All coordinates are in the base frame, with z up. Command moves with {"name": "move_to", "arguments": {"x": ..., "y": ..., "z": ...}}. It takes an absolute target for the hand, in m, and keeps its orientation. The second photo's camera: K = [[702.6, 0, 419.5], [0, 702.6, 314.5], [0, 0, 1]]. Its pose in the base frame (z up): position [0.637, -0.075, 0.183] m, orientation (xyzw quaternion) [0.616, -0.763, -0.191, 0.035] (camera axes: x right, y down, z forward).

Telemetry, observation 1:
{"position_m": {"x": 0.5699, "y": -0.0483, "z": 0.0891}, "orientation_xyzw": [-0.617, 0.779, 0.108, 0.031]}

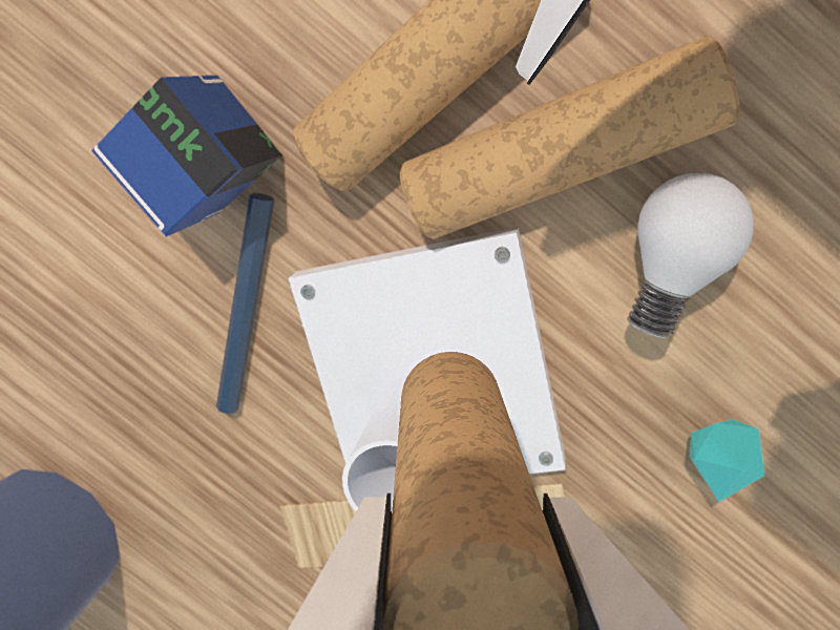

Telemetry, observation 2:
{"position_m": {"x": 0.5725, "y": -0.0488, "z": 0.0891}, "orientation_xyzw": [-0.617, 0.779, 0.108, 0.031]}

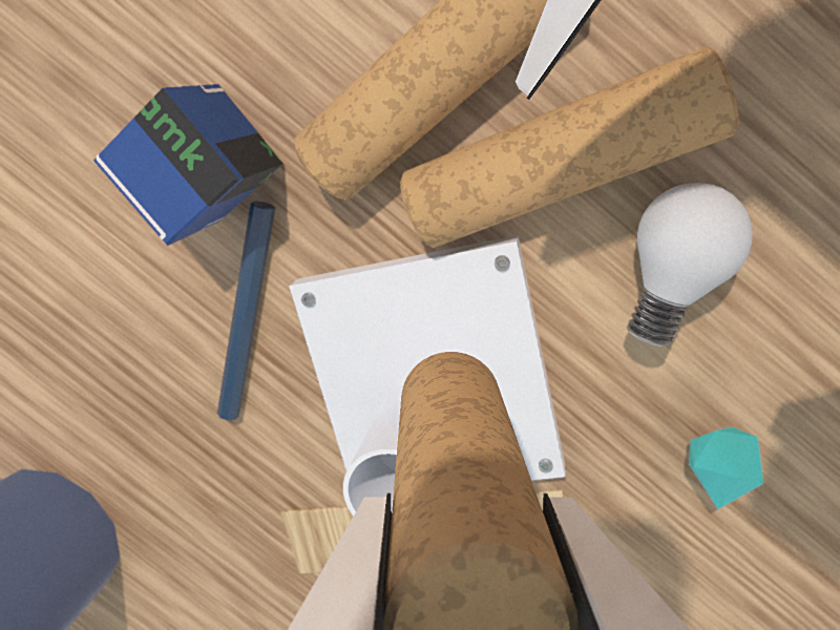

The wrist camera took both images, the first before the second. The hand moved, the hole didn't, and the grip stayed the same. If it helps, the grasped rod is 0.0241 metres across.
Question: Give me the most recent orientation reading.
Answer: [-0.617, 0.779, 0.108, 0.031]

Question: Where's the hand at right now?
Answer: {"x": 0.5725, "y": -0.0488, "z": 0.0891}
